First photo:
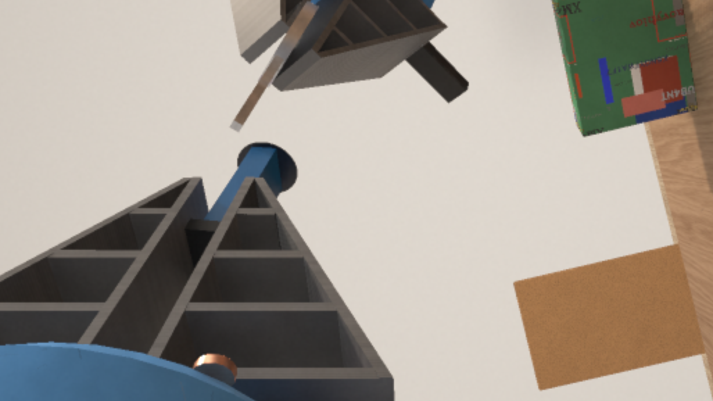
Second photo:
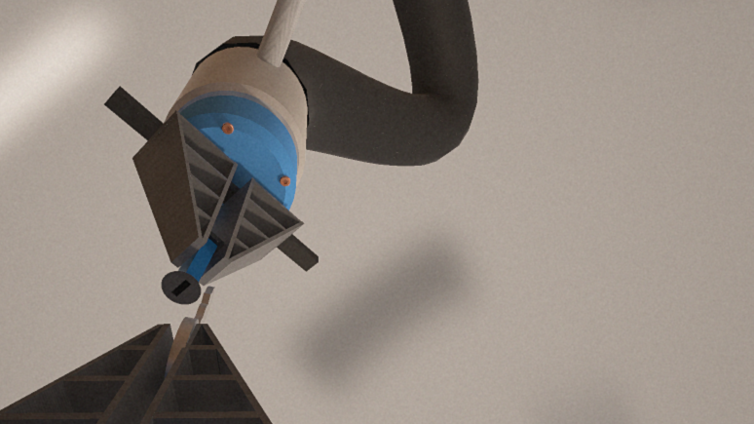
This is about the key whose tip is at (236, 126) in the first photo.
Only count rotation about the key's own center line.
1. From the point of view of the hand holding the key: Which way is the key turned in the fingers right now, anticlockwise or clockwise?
Clockwise
